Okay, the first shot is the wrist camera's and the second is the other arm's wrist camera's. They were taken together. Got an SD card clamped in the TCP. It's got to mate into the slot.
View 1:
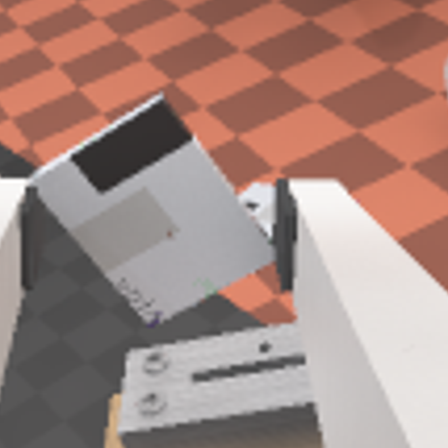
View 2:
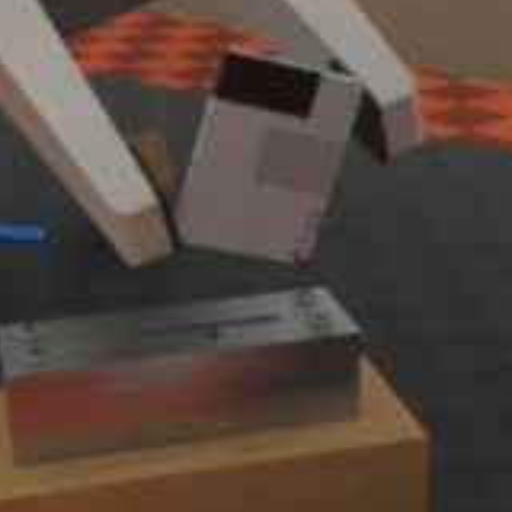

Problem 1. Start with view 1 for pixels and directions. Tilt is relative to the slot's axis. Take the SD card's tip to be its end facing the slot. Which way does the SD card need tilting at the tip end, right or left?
Left
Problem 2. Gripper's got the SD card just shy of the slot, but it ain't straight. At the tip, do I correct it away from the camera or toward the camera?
Away
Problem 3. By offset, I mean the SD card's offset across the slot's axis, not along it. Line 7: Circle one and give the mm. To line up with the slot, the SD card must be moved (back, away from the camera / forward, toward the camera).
Forward, toward the camera, 4.1 mm
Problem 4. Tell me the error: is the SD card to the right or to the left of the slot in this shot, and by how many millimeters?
To the left, 4.0 millimeters
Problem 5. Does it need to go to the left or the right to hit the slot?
right
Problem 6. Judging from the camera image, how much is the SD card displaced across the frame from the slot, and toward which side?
4.0 mm toward the left
